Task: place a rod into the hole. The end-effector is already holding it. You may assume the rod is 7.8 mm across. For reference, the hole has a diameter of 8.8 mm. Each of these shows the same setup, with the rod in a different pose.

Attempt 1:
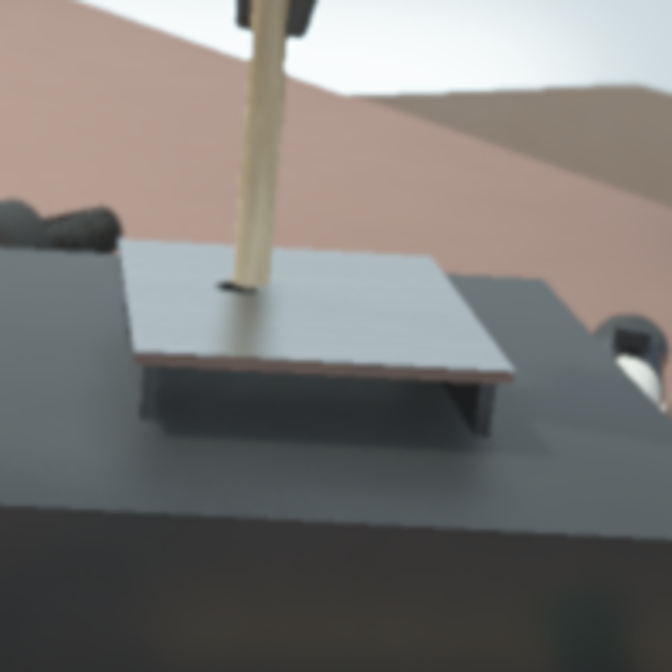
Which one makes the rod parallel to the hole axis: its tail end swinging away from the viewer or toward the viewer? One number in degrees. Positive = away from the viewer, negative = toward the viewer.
1.4

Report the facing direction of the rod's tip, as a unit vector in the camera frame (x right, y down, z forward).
[-0.04, 0.96, 0.29]

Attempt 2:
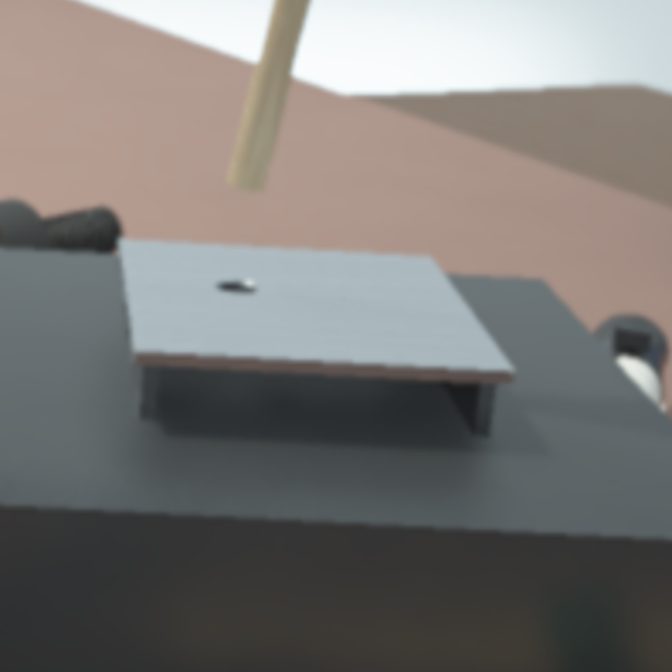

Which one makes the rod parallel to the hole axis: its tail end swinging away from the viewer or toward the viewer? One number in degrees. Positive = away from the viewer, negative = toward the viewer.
-2.9

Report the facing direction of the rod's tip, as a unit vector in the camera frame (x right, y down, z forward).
[-0.22, 0.95, 0.23]

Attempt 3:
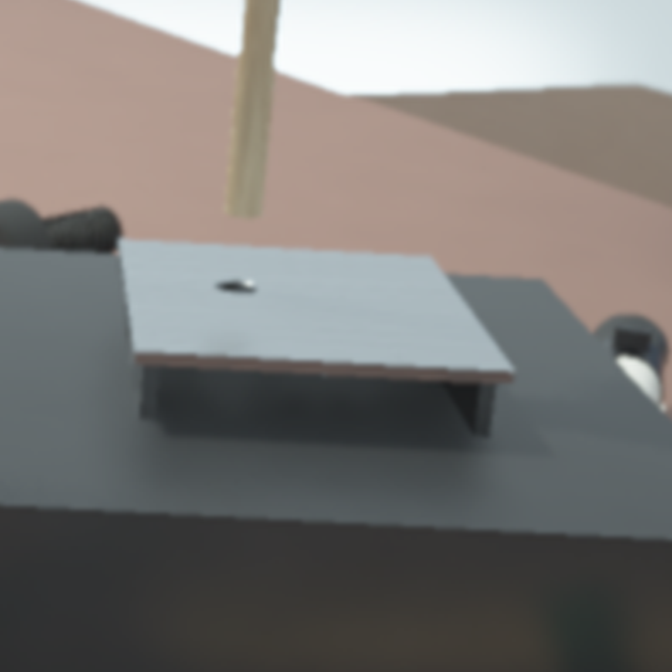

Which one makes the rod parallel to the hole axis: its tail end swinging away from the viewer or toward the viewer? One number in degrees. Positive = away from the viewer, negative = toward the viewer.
0.0

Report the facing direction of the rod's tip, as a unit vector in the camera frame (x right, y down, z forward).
[-0.06, 0.96, 0.26]

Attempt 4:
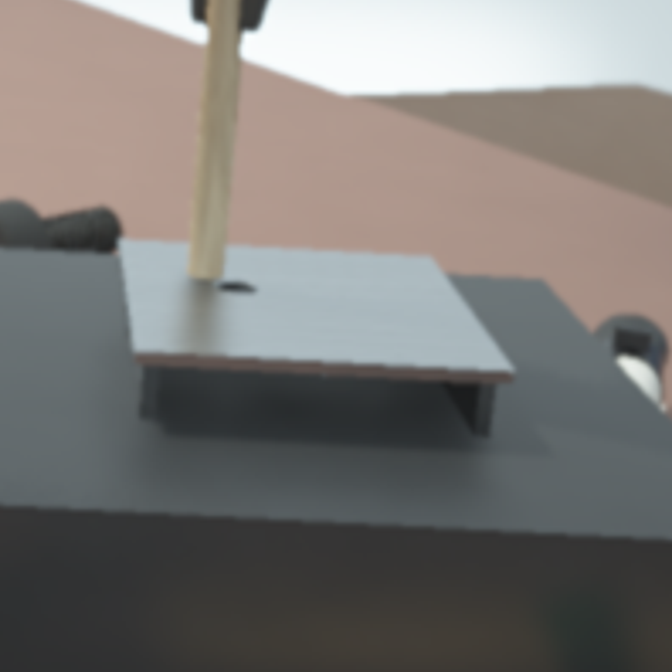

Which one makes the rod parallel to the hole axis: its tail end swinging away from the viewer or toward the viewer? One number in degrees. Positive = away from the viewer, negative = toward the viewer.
-0.2

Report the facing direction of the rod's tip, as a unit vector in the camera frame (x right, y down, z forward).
[-0.06, 0.96, 0.26]

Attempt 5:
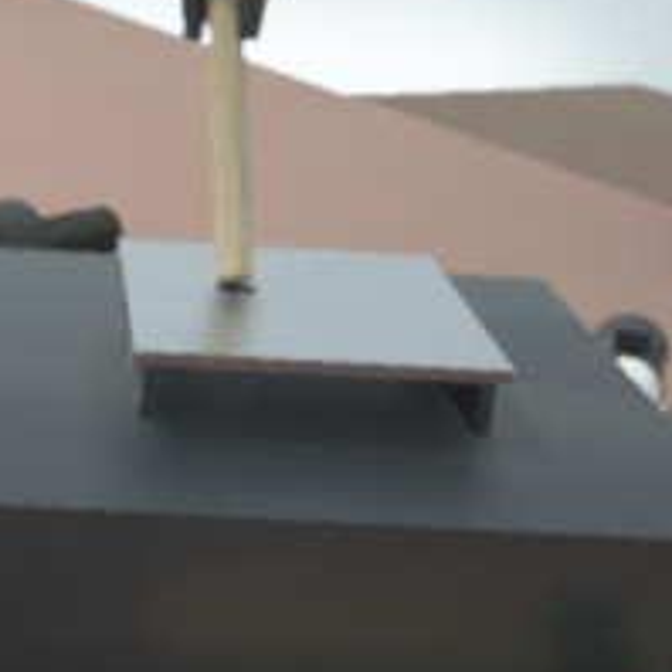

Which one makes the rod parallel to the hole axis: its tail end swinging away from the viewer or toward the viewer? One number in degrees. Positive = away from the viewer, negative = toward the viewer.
-28.5

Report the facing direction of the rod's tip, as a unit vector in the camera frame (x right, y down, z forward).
[0.01, 0.97, -0.24]

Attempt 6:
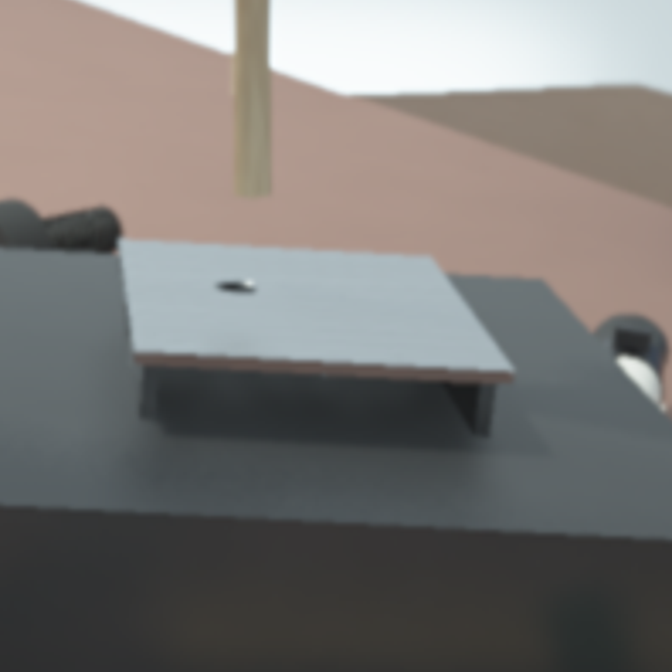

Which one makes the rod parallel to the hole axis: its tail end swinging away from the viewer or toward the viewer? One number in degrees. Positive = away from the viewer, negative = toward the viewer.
-2.2

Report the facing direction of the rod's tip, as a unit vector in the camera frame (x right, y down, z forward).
[0.03, 0.98, 0.22]

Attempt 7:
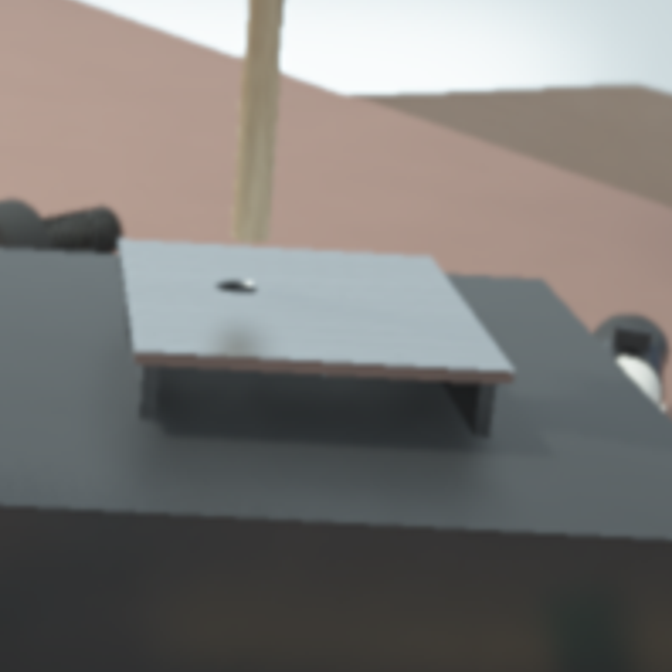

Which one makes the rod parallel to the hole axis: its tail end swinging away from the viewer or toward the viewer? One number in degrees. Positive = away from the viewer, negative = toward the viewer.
2.2

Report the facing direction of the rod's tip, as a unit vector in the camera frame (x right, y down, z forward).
[-0.03, 0.95, 0.30]

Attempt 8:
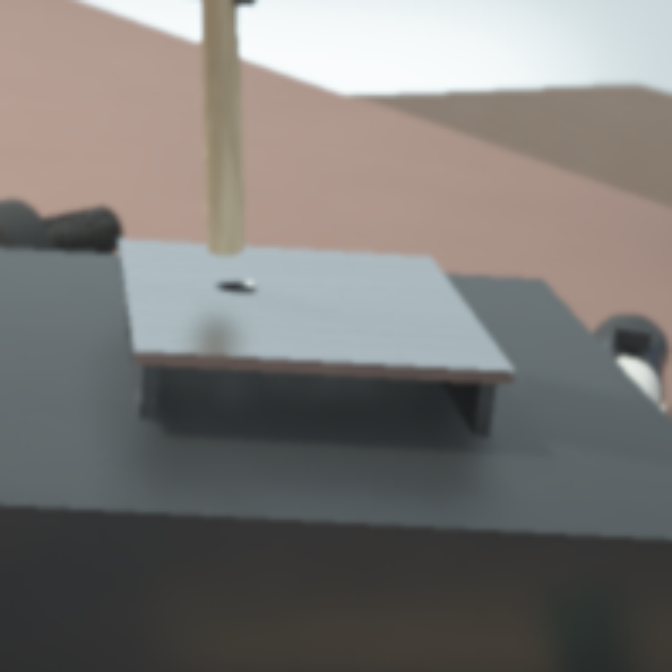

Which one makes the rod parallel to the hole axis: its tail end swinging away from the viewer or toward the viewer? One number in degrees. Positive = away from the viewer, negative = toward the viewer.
5.0

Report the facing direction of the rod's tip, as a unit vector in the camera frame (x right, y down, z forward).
[0.05, 0.94, 0.33]
